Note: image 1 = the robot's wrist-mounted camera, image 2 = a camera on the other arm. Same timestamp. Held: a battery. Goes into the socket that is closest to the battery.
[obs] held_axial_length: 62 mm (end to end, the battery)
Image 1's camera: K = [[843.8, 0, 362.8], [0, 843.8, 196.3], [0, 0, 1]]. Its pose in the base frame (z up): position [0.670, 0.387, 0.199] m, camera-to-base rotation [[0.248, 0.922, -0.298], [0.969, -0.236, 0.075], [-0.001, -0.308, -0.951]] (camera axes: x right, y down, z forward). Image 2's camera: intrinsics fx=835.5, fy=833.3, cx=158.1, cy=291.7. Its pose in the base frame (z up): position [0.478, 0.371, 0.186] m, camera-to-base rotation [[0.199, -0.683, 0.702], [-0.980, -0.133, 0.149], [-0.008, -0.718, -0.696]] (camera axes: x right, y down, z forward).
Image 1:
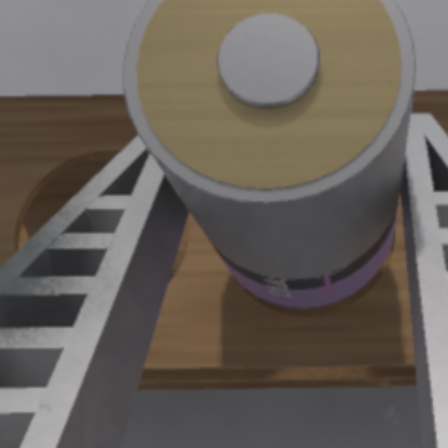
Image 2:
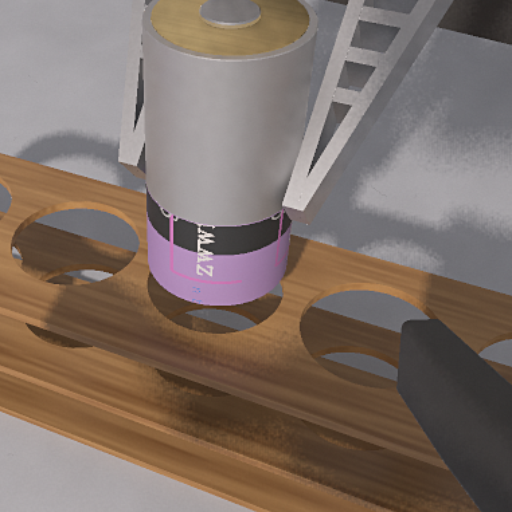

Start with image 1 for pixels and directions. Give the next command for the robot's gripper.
It's lined up and straight, so push it straight in.
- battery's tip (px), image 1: (304, 217)
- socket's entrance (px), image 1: (307, 229)
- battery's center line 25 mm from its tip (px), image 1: (294, 171)
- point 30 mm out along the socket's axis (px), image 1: (295, 177)
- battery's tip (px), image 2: (217, 258)
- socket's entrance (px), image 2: (215, 283)
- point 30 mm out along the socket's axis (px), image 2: (220, 185)
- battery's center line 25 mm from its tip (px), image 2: (221, 172)
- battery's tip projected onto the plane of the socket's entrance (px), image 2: (215, 283)
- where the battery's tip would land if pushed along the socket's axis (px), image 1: (307, 230)
